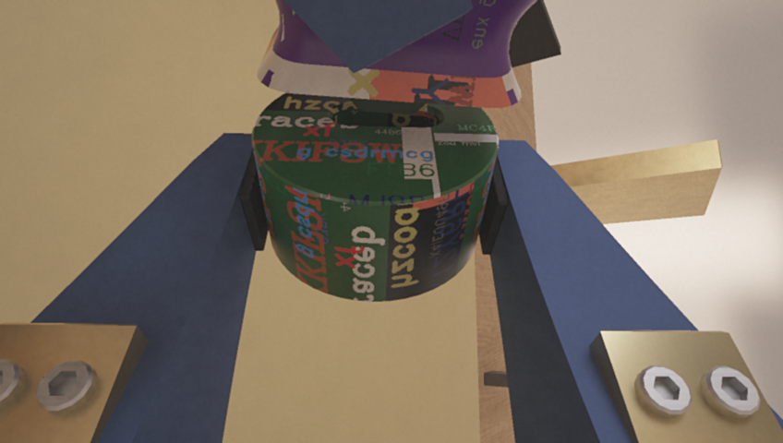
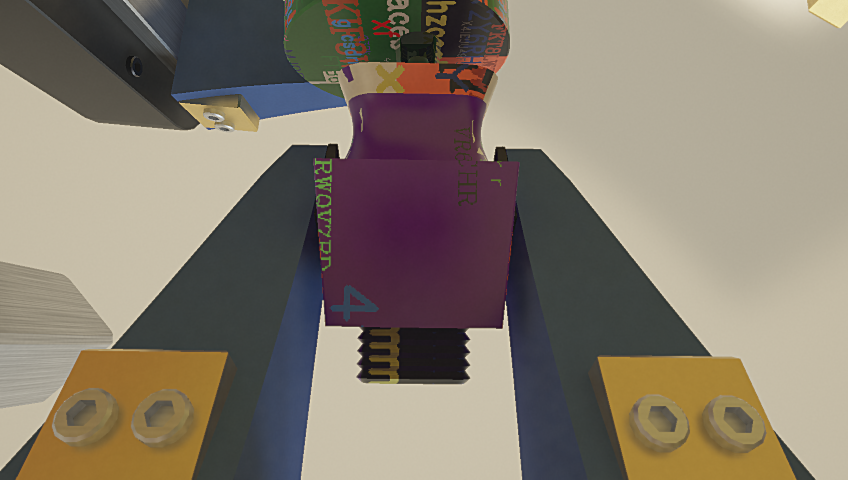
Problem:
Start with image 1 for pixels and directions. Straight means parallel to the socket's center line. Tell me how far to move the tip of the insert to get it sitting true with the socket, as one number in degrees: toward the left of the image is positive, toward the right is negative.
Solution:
-3°

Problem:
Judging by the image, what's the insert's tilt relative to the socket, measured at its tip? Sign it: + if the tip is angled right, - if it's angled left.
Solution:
-3°

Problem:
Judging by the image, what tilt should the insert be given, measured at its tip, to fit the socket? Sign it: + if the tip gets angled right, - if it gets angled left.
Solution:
3°

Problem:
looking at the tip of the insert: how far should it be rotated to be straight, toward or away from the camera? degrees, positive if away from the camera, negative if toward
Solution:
-2°

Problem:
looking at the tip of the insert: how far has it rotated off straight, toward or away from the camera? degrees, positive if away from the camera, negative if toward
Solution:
+2°
